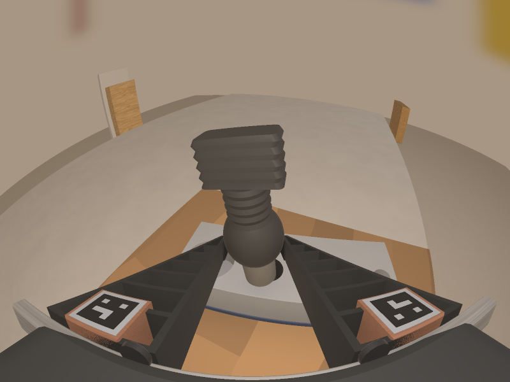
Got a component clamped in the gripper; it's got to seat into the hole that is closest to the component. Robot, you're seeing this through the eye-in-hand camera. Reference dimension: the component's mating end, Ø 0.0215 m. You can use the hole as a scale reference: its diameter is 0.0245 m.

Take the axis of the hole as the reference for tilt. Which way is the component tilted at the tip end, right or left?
Right
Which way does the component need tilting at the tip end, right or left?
Left
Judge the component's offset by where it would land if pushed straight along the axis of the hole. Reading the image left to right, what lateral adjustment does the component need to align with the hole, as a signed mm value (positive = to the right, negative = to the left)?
+5 mm
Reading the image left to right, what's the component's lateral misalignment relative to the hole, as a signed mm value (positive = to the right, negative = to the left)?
-5 mm
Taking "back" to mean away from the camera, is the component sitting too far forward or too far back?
too far forward
